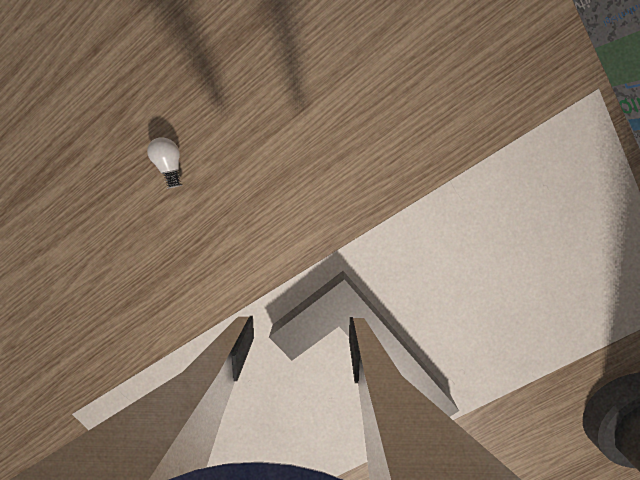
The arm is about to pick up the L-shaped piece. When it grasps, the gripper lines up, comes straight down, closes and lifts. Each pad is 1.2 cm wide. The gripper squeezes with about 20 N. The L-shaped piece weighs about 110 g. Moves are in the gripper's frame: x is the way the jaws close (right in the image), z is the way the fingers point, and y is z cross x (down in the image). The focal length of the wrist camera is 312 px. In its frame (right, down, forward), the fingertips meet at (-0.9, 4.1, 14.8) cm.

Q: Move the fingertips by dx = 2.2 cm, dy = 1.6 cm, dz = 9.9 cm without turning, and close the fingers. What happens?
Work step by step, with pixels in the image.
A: Open fingertips: (309, 278) and (366, 279)
Their height above the table: 1.4 cm
Way in: clear.
The fingers overlap it by 0.6 cm from their tips.
They only catch its edge, so the first finger pushes it aside.
Answer: A finger catches its edge, and pushes it aside.
